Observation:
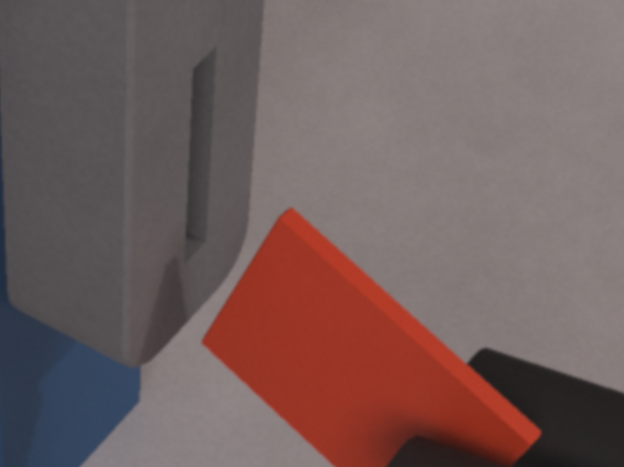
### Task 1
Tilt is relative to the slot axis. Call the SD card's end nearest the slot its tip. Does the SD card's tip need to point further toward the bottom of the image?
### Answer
Yes
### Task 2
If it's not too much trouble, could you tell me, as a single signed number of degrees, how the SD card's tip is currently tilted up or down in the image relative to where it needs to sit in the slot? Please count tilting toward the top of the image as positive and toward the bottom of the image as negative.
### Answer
+17°
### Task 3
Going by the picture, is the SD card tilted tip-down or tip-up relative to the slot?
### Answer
tip-up
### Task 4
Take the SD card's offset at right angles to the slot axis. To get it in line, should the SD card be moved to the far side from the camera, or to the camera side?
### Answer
To the camera side, 10 mm.
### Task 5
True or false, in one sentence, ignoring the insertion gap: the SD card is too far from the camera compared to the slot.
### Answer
True, it is too far from the camera.
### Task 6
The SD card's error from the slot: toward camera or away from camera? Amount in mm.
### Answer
Away from camera, 10 mm.
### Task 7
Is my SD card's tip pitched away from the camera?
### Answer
No.
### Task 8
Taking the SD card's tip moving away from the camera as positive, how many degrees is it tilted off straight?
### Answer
-11°
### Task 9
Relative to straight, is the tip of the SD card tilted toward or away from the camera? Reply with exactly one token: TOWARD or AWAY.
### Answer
TOWARD
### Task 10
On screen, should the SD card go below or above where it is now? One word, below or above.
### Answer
above
